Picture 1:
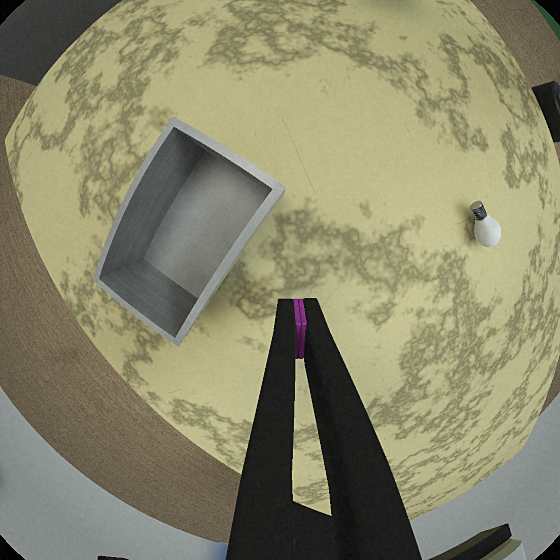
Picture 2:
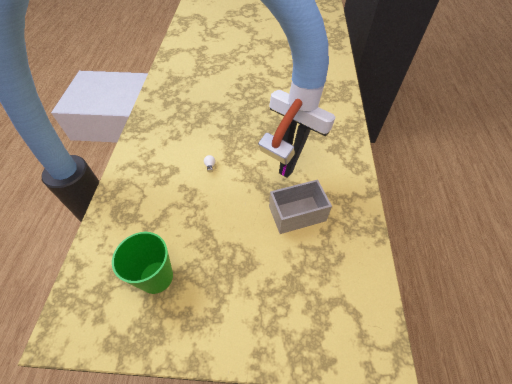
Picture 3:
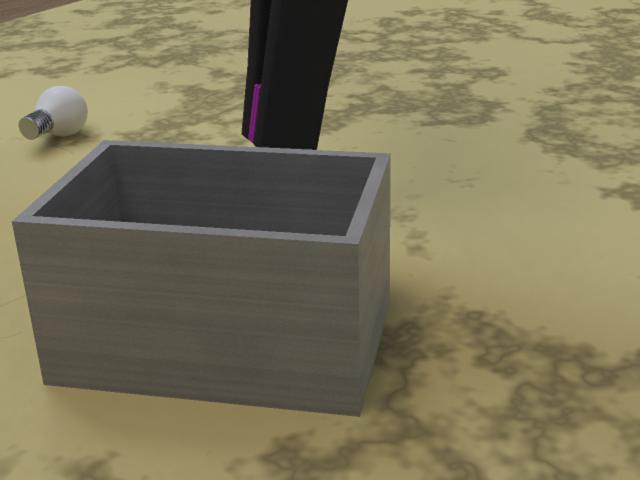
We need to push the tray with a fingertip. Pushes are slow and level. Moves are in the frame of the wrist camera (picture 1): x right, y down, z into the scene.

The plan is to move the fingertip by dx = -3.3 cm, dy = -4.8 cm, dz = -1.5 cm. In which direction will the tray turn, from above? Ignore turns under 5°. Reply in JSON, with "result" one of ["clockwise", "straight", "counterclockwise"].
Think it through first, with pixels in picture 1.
The push goes from (296, 316) to (230, 221).
In picture 1, it goes mostly up.
The center of mass is at (191, 231). Projected to the push's height, it's at (179, 234).
The push's line passes right of the center of mass.
Pushing up, right of the center of mass, turns it counterclockwise.
Answer: {"result": "counterclockwise"}

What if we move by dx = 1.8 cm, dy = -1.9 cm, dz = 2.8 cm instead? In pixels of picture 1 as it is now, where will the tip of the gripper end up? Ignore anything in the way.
(320, 280)

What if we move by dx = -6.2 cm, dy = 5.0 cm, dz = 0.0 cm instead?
(193, 394)

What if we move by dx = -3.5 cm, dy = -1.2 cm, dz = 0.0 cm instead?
(232, 294)
